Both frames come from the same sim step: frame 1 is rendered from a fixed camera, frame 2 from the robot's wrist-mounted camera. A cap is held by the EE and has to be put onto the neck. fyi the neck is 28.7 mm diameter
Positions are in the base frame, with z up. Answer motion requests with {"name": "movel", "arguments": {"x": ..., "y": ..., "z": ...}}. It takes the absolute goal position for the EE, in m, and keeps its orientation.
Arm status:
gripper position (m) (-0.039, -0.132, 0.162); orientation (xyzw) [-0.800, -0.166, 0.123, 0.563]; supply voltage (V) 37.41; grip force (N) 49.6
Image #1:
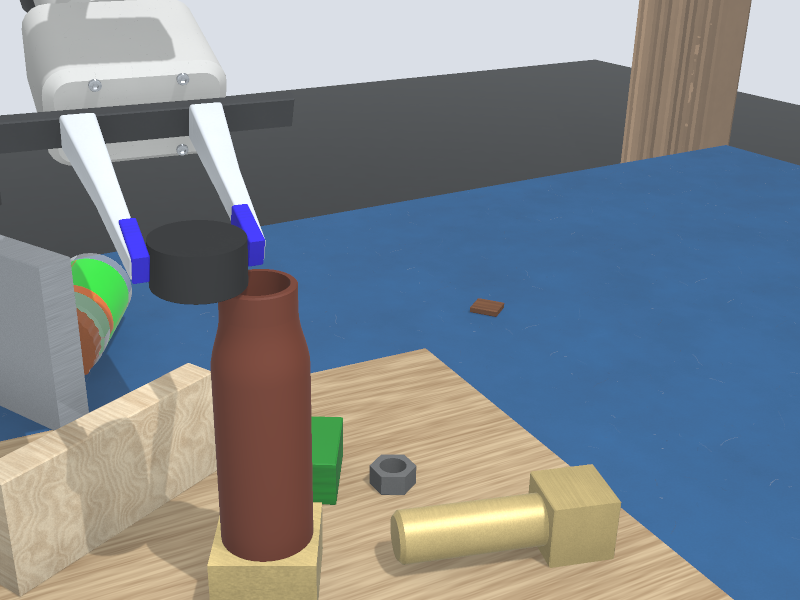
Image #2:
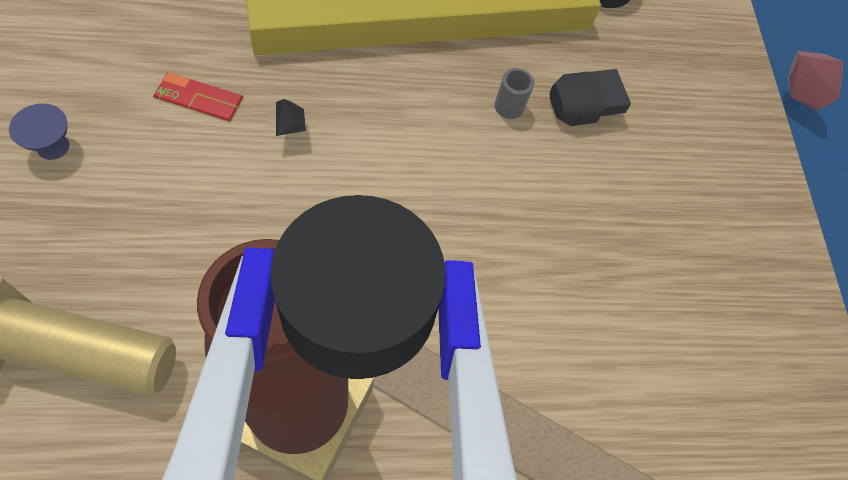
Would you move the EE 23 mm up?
{"name": "movel", "arguments": {"x": -0.039, "y": -0.132, "z": 0.185}}
